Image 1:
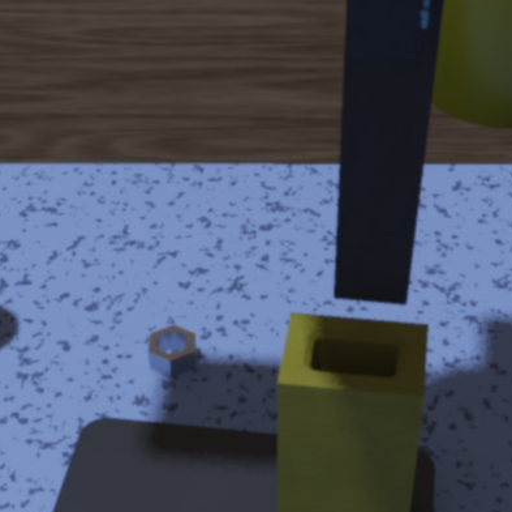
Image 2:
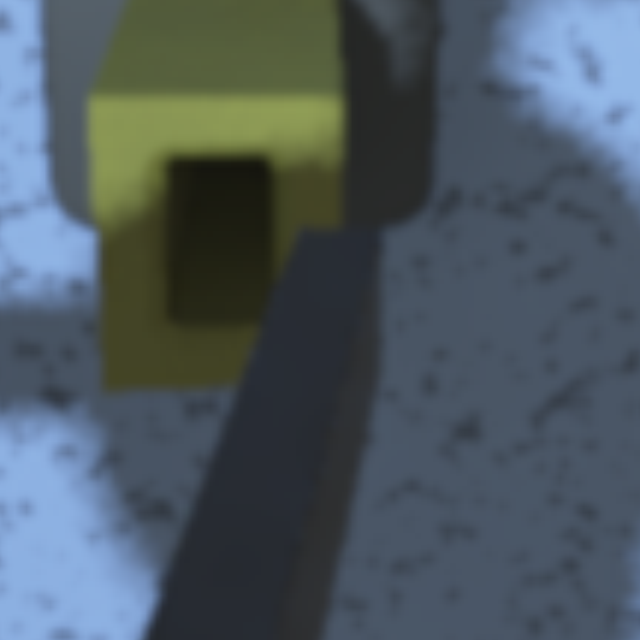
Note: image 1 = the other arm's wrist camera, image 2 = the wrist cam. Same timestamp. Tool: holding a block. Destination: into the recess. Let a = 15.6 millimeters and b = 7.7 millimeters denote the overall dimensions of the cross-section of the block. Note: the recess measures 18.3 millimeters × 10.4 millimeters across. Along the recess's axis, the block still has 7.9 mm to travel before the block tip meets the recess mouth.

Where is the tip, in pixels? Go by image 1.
(371, 291)

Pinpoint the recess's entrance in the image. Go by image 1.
(354, 352)

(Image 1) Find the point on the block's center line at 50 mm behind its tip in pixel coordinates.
(386, 106)

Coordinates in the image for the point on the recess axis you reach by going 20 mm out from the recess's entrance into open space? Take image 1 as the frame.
(359, 280)

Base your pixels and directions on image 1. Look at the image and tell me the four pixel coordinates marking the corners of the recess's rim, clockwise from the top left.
(314, 332), (399, 340), (396, 373), (309, 365)

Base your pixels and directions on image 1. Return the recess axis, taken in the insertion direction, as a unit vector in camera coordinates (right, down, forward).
[0.02, 0.71, 0.71]

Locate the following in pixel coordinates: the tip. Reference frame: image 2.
(341, 300)

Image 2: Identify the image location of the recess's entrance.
(219, 247)

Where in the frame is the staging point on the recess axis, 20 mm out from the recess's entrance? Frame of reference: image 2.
(208, 342)

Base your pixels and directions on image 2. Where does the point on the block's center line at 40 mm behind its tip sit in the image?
(269, 548)

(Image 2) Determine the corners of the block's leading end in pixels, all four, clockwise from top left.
(306, 228), (378, 231), (376, 370), (305, 368)

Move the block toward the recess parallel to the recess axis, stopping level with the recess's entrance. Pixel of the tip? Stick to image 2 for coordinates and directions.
(340, 266)

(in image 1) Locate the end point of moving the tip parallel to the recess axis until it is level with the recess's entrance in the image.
(369, 319)

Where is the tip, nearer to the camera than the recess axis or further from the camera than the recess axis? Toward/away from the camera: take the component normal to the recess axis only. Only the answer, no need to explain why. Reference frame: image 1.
further

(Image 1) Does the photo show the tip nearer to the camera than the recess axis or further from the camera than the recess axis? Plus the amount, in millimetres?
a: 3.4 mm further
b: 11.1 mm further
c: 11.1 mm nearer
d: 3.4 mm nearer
b

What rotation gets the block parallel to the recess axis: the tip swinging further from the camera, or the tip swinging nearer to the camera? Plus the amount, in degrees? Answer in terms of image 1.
nearer, 8°
